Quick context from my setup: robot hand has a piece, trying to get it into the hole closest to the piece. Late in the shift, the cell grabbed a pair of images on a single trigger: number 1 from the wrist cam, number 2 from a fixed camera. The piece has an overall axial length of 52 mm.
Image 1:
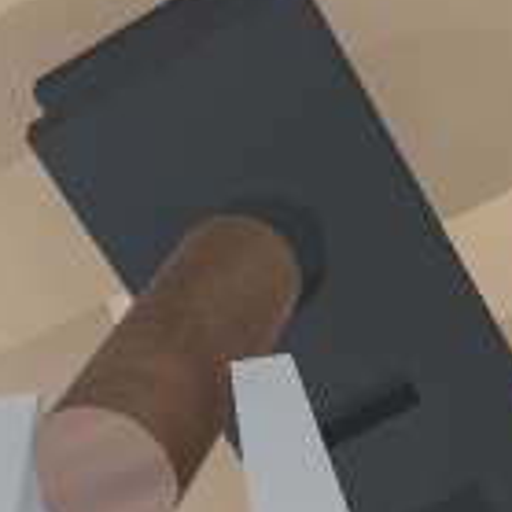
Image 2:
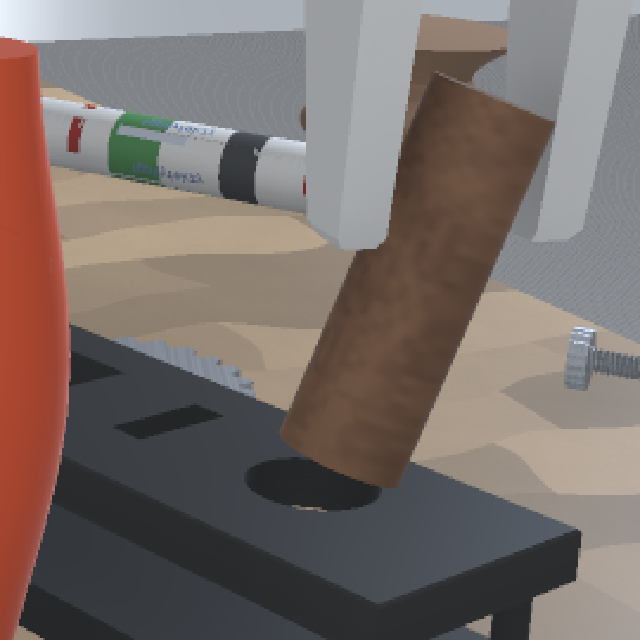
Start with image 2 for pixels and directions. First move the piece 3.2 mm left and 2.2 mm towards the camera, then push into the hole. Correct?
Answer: Not yet. Swing the piece's back end 18 degrees left and 9 degrees towards the camera, pivoting on its tip. Then make that move, and slide it straight in.
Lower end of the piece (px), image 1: (237, 275)
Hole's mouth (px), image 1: (263, 258)
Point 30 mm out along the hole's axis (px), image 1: (283, 356)
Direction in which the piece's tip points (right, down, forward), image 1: [0.31, -0.47, 0.82]
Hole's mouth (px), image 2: (312, 483)
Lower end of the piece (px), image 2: (338, 458)
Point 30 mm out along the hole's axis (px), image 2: (331, 267)
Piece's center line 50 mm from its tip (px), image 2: (487, 113)
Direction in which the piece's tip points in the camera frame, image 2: [-0.38, 0.92, 0.10]
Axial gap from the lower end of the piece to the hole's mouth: 3.1 mm
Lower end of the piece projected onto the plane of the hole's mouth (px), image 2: (336, 480)
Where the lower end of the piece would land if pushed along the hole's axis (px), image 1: (235, 266)

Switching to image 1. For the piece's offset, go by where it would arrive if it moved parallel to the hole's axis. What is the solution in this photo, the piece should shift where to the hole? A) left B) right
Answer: B

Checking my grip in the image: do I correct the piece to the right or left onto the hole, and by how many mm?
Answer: Right, 3.8 mm
